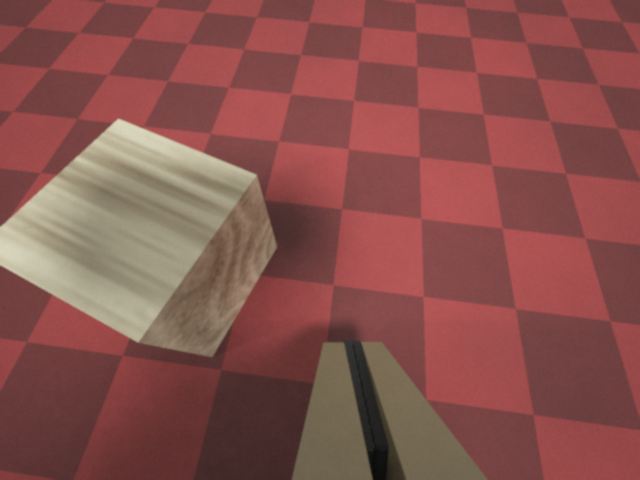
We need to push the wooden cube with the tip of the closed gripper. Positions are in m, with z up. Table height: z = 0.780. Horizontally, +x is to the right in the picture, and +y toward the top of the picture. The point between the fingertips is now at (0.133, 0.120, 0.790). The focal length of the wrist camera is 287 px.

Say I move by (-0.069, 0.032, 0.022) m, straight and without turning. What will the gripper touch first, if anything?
The wooden cube
